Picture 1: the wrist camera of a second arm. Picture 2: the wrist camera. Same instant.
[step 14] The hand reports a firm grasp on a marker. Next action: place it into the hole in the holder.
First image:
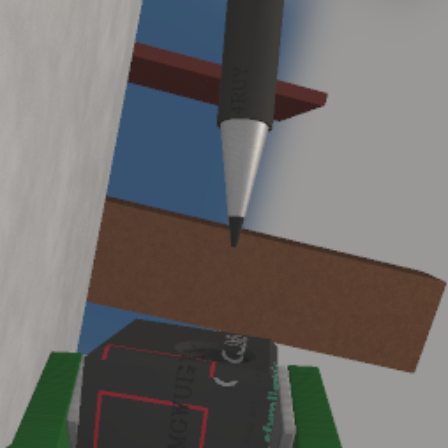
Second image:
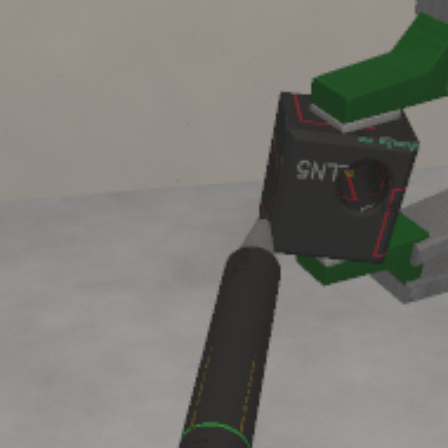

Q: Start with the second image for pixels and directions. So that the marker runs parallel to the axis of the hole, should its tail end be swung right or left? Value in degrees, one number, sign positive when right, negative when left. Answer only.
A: 9.6
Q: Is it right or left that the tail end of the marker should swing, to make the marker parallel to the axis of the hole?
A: Right
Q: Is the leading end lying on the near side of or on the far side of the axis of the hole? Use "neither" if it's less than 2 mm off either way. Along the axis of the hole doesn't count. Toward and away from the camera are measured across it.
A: Near side
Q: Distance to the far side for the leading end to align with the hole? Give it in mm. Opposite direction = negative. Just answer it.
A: 11.2
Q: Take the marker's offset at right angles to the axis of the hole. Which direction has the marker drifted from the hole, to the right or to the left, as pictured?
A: It has drifted to the left.
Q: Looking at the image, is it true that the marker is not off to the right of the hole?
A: Yes
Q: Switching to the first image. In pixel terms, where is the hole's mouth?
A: (215, 351)
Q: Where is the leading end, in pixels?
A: (233, 247)
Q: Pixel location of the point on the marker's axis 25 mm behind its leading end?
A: (243, 139)
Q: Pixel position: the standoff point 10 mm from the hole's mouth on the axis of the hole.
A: (222, 302)
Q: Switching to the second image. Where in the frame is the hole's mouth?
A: (364, 188)
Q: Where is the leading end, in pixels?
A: (265, 212)
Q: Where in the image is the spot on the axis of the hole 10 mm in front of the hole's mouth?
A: (370, 204)
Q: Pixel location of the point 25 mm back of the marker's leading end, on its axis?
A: (254, 264)
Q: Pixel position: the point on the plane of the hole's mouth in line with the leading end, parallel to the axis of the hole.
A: (260, 180)
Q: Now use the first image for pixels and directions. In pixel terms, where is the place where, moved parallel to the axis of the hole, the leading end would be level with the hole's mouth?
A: (222, 326)
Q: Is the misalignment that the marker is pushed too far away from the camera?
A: Yes
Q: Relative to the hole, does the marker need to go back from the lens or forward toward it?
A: Forward toward the lens, 28.4 mm.
